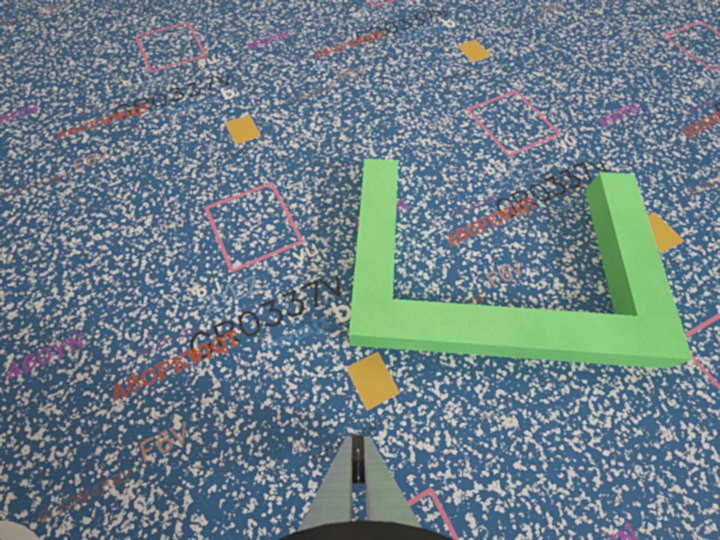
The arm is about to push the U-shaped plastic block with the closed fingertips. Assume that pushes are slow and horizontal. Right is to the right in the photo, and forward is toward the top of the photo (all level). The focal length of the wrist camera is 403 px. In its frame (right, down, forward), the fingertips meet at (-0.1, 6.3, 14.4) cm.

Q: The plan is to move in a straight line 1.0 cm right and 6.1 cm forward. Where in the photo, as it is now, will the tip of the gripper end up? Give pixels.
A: (381, 290)

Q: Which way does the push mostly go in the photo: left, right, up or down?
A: up

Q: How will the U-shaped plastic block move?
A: It slides, and turns clockwise by about 15° (seen from above).
